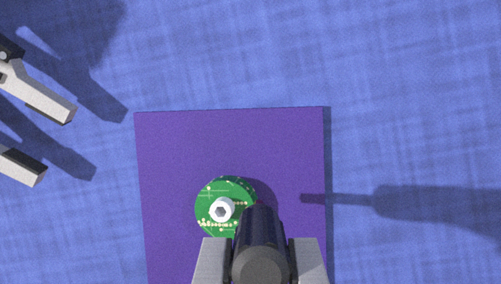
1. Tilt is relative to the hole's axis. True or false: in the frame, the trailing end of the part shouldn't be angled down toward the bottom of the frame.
False

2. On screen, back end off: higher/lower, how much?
Higher, 4°

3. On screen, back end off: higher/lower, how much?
Higher, 4°

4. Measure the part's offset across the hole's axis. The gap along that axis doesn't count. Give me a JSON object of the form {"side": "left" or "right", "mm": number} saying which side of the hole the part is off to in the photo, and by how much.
{"side": "right", "mm": 23.3}

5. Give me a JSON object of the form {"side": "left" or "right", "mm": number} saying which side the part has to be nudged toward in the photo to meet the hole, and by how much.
{"side": "left", "mm": 23.3}

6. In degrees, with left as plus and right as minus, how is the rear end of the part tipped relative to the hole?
-10°

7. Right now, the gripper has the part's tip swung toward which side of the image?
Left

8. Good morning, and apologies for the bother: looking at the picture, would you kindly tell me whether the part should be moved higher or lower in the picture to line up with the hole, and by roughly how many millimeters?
Lower, by 6.3 mm

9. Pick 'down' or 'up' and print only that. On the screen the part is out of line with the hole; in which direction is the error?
up
